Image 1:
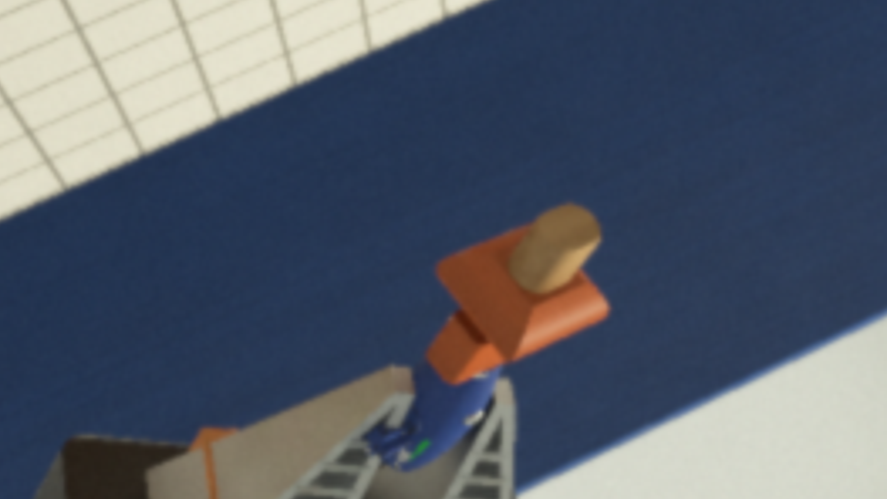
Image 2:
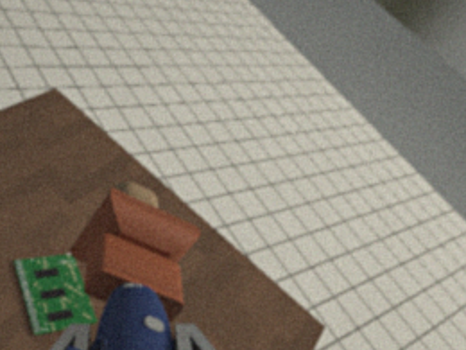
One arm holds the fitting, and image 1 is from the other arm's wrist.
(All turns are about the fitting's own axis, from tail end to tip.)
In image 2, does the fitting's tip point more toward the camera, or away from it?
away

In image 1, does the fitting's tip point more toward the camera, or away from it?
toward

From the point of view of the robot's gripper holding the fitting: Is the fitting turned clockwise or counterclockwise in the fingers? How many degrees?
30° clockwise
